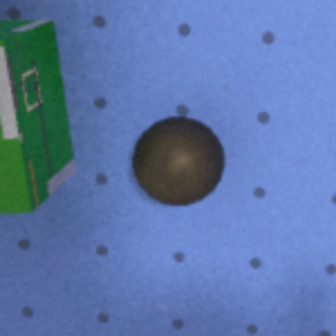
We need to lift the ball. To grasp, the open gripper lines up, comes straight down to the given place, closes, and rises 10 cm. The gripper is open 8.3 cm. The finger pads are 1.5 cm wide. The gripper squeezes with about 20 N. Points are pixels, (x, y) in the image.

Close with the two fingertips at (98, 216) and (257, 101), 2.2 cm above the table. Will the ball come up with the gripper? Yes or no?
Yes
